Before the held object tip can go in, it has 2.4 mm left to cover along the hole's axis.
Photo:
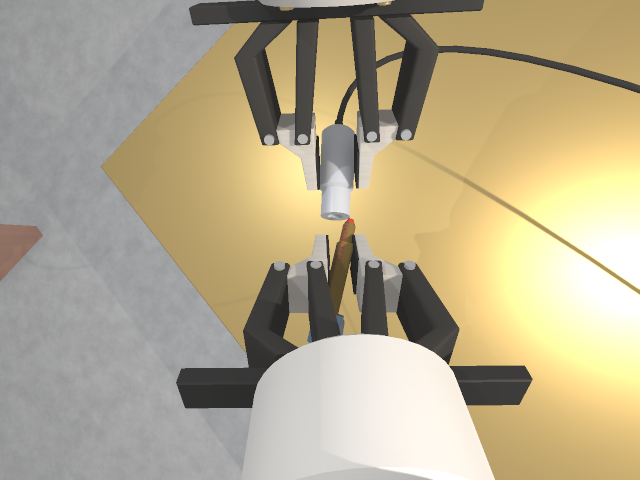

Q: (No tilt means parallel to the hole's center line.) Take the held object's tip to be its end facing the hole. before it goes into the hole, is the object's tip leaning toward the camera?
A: yes
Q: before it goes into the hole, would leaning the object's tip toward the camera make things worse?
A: yes
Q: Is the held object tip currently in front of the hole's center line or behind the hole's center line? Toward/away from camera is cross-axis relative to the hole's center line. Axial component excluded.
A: In front
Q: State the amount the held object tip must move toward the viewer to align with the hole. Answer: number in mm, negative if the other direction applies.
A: -4.6
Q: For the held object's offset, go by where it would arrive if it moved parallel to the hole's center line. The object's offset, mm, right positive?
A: 8.0 mm
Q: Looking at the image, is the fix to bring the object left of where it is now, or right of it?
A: The fix is to bring it left.
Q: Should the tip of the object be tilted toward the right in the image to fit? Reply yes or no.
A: no
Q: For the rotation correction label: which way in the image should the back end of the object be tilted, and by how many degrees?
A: Right, 11°
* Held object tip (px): [351, 218]
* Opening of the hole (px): [335, 216]
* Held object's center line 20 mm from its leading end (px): [341, 258]
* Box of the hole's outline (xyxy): [328, 214, 342, 218]
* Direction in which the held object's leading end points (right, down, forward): [0.23, -0.97, 0.11]
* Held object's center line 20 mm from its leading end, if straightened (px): [349, 258]
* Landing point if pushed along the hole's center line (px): [351, 214]
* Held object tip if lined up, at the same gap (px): [335, 221]
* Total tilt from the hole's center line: 13°
